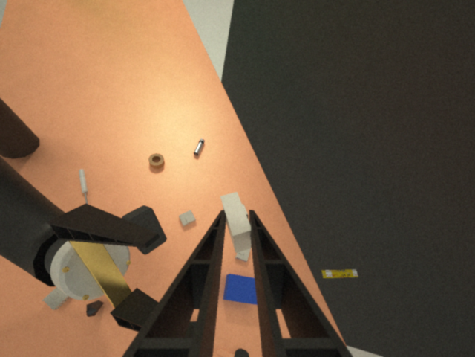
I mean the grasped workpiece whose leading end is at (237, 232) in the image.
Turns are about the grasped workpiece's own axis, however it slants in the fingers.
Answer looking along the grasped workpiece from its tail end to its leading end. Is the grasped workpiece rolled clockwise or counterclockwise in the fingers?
counterclockwise
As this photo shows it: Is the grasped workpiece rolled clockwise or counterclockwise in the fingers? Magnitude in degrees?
counterclockwise, 17°
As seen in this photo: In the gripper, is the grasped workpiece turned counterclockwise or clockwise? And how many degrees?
counterclockwise, 17°
